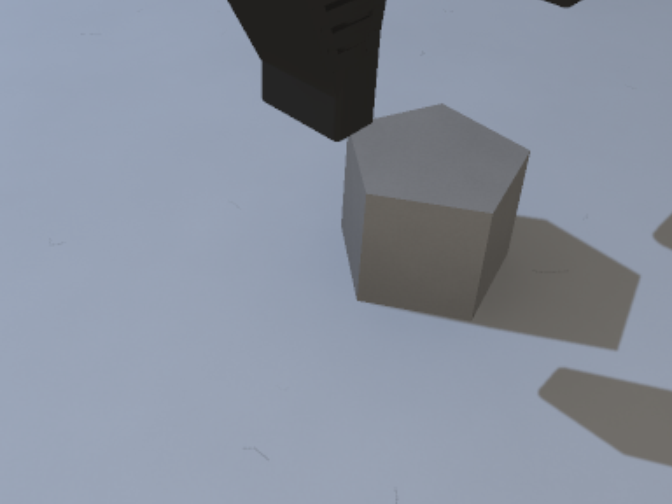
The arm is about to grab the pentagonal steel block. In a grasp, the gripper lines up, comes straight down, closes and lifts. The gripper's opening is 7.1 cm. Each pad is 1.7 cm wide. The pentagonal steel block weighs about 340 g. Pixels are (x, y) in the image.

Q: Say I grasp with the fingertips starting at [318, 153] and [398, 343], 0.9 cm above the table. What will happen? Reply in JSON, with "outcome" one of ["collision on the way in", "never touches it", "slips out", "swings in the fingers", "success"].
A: {"outcome": "success"}
